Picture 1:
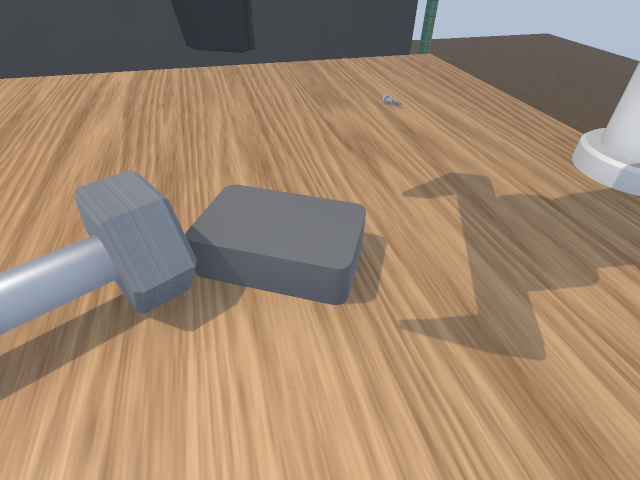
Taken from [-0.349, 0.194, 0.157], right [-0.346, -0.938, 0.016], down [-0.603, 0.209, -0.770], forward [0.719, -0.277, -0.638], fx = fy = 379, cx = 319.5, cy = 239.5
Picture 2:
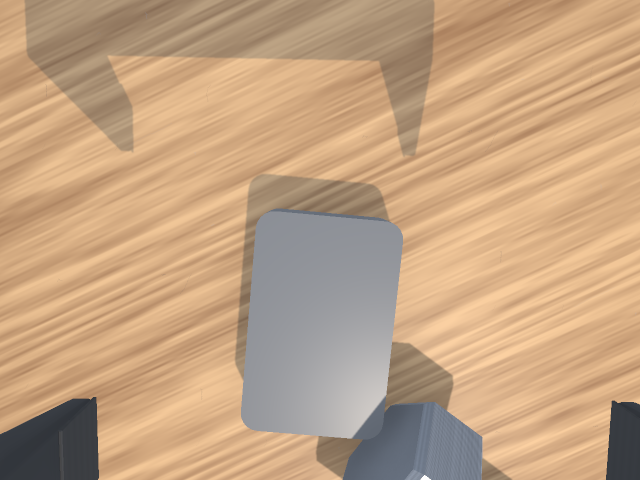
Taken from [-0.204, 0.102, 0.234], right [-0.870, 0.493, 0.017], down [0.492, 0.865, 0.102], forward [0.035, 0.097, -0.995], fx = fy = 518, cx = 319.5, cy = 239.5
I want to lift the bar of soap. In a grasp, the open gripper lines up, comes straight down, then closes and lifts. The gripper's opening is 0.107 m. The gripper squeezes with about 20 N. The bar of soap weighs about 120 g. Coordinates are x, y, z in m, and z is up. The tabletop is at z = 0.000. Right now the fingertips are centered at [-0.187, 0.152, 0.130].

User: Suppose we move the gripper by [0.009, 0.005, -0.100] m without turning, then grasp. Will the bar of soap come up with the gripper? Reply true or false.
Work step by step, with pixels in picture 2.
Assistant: Open fingertips: [187, 339] and [452, 341]
Their height above the table: 0.030 m
Way in: clear.
Between the pads: nothing. They close 0.003 m short of it.
Answer: false

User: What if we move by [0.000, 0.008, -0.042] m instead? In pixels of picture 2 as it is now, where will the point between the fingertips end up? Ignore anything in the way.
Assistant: [356, 391]
